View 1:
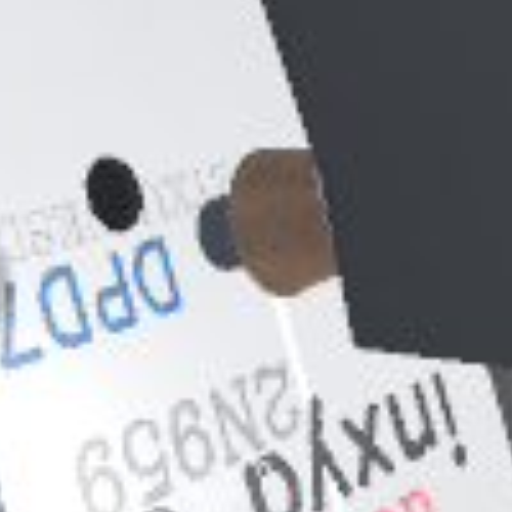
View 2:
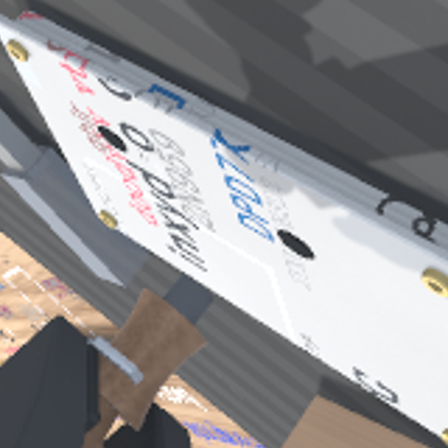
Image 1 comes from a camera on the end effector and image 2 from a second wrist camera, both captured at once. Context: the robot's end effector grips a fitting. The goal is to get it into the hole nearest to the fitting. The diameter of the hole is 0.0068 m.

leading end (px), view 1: (220, 234)
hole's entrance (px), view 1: (114, 193)
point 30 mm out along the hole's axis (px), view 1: (387, 107)
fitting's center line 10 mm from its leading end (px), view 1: (321, 212)
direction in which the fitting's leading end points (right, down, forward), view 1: [-0.85, 0.19, 0.49]
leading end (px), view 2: (198, 286)
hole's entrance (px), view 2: (295, 244)
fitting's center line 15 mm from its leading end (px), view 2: (133, 368)
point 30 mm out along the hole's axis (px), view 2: (180, 407)
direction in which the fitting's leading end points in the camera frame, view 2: [0.66, -0.69, 0.31]
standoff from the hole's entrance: 15.4 mm
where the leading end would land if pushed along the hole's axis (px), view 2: (257, 206)
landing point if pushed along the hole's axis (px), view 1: (83, 273)

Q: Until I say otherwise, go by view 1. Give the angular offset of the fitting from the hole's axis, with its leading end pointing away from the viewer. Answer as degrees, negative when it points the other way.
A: -2

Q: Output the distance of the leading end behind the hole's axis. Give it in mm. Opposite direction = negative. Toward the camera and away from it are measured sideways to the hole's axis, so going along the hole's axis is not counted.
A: -6.4

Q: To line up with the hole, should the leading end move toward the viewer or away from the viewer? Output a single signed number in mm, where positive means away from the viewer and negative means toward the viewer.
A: +6.4

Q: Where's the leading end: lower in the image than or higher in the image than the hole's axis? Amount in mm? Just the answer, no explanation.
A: 5.7 mm lower
